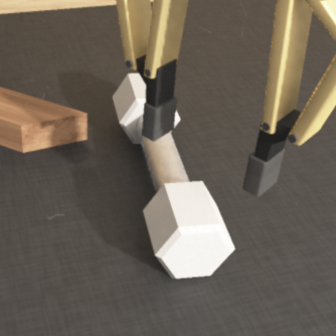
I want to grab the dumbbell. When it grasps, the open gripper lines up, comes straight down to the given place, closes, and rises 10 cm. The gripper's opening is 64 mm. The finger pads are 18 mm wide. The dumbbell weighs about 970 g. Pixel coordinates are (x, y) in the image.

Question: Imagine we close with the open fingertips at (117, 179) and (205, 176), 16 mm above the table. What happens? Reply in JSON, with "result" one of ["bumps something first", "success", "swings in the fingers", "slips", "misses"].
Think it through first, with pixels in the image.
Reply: Way in: clear.
The fingers overlap it by 18 mm from their tips.
Width at the pads: 23 mm
Once gripped, the pads press on it head-on.
Weight: about 970 g
Center of mass: (163, 160), 13 mm horizontally from the middle of where it's gripped
The pads can hold that.
Answer: {"result": "success"}
